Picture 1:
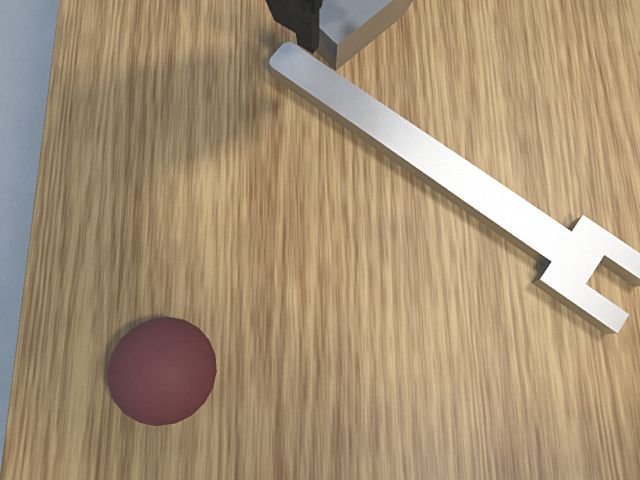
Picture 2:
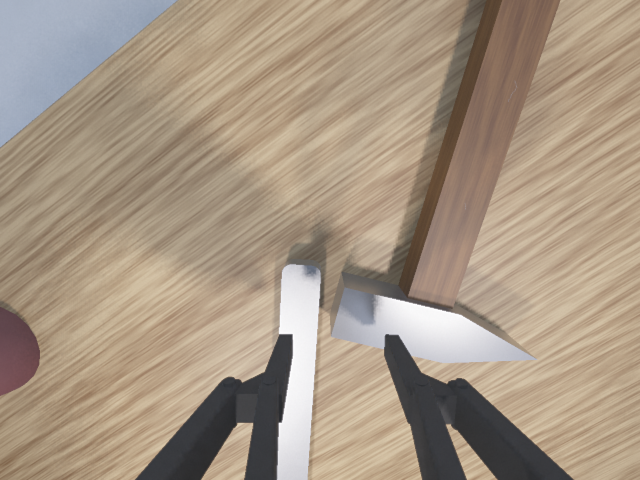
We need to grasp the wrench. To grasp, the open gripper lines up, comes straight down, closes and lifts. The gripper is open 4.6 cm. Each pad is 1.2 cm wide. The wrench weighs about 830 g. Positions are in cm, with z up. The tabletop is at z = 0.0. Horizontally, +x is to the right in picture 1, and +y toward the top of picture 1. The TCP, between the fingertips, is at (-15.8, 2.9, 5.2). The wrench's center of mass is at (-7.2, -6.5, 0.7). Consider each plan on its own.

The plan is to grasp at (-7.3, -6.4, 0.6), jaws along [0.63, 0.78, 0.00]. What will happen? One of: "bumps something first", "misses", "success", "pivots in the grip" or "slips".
success

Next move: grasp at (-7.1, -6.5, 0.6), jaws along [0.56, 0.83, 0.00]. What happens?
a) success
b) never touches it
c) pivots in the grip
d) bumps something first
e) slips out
e

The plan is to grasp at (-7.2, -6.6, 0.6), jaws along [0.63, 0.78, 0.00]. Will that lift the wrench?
Yes
